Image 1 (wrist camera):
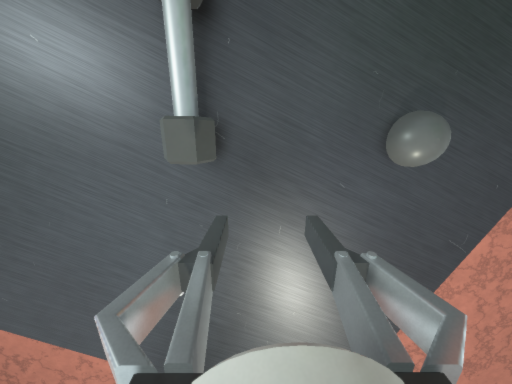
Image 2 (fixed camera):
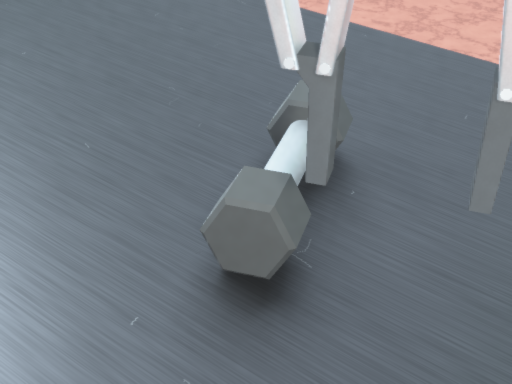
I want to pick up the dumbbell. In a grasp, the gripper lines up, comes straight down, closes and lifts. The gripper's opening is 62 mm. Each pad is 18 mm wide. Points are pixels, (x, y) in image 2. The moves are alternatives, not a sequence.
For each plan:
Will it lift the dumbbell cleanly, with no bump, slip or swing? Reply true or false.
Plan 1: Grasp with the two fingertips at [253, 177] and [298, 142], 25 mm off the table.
false
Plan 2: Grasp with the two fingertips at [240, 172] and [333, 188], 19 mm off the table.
true
